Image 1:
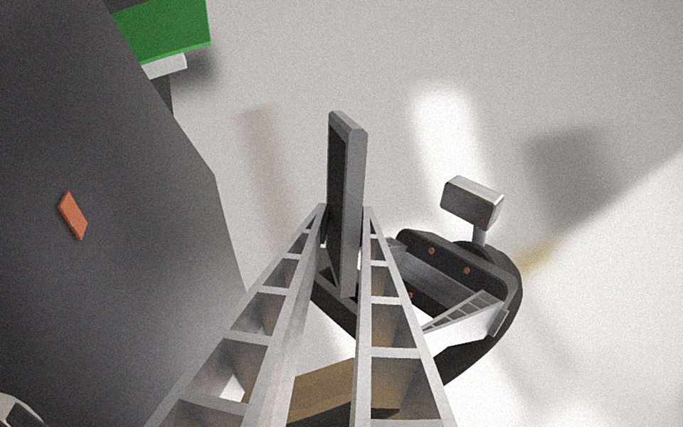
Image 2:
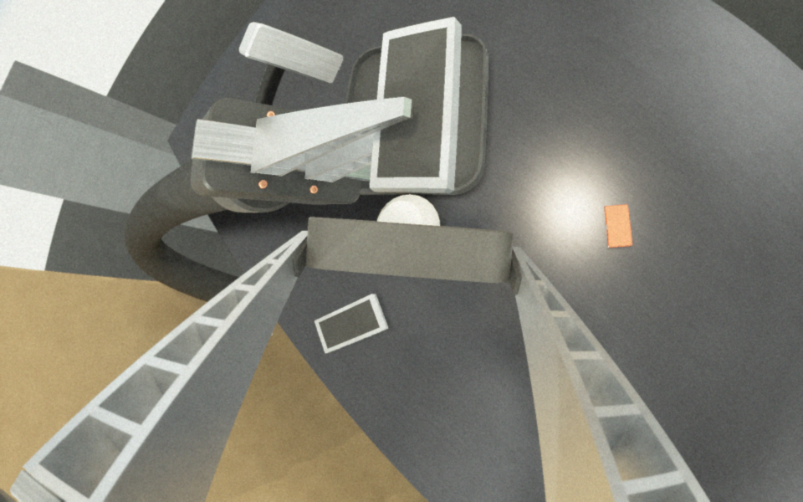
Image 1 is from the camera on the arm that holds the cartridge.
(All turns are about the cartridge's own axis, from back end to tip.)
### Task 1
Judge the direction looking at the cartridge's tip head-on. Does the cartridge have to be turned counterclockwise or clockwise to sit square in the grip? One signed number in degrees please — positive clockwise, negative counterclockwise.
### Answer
-18
